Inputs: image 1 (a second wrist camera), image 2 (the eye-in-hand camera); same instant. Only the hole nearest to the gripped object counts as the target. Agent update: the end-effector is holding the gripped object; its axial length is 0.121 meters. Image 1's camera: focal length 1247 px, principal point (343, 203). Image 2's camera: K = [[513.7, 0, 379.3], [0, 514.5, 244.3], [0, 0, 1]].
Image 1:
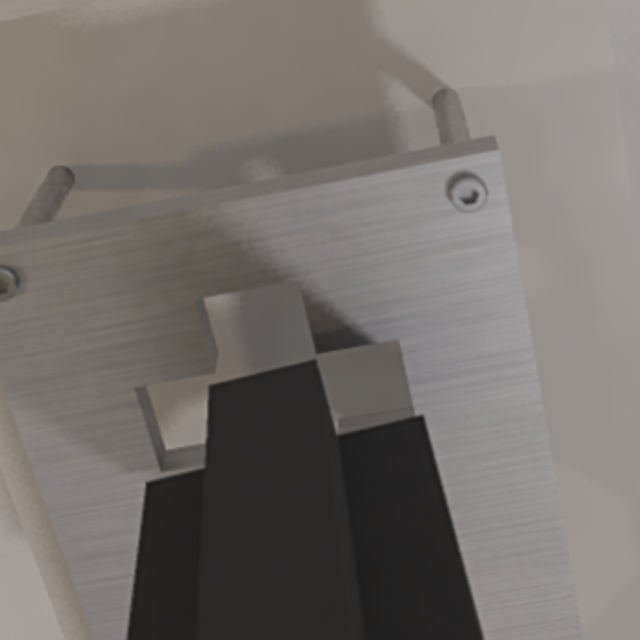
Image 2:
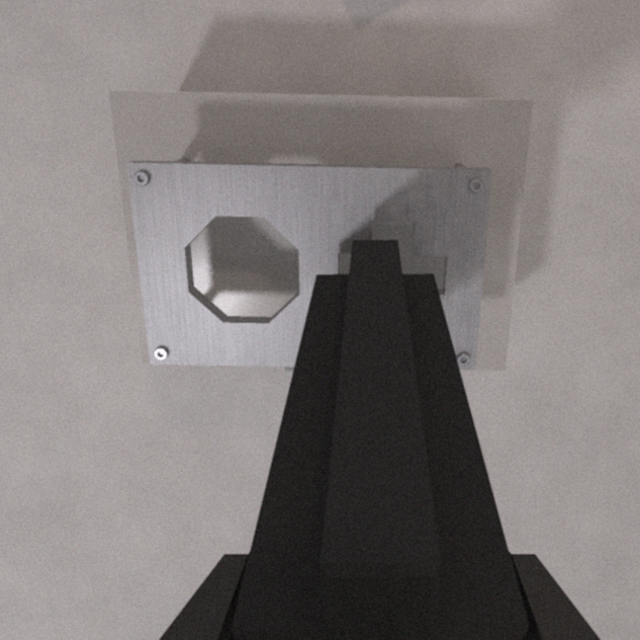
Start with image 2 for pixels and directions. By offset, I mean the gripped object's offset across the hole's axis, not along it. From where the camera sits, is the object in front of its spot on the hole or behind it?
behind

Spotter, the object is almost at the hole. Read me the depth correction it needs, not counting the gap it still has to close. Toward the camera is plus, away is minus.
+2 mm

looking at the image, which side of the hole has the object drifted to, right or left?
left

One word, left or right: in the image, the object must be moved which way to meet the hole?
right

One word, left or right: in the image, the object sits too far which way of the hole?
left

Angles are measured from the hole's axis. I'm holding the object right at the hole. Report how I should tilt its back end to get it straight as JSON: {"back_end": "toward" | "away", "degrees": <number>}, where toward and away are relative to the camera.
{"back_end": "toward", "degrees": 4.8}
